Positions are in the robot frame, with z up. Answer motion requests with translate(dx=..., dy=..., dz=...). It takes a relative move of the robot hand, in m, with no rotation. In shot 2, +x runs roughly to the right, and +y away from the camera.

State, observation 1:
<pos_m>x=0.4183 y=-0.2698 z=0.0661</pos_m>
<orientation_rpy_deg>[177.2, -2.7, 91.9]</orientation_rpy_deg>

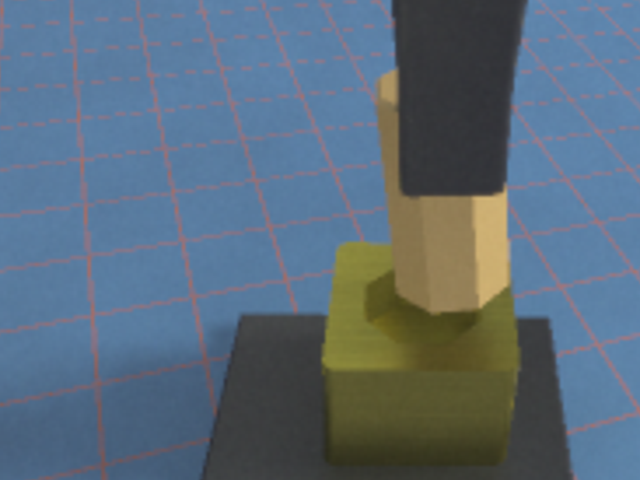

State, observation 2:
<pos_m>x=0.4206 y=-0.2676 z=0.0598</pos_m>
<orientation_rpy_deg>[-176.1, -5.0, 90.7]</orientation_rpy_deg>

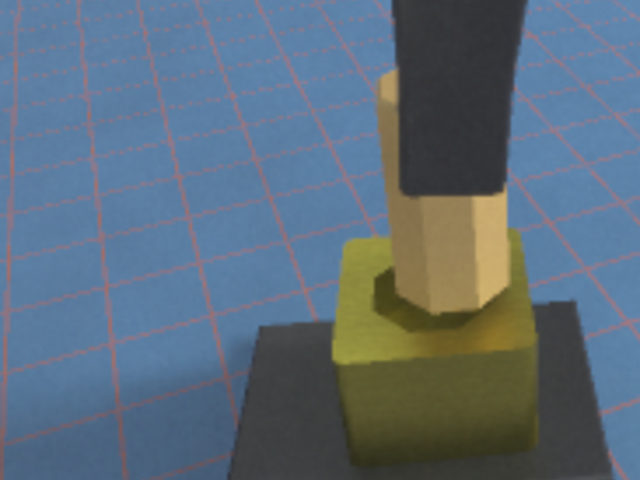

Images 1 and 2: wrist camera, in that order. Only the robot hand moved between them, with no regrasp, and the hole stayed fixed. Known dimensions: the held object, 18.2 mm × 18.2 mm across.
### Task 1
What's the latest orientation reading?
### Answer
[-176.1, -5.0, 90.7]

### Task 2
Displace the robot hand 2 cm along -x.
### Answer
translate(dx=-0.0200, dy=0.0000, dz=0.0000)
